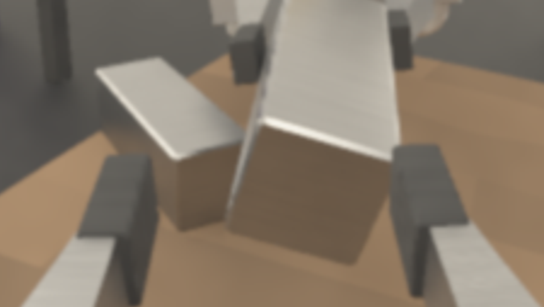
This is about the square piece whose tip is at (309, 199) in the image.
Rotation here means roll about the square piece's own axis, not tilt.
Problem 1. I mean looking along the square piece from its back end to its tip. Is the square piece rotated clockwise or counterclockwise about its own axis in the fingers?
Counterclockwise
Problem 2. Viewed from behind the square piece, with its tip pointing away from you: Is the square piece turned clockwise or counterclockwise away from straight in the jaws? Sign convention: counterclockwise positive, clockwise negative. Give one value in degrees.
25
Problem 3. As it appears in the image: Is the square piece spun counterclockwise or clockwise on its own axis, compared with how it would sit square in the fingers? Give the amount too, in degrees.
Clockwise, 25°
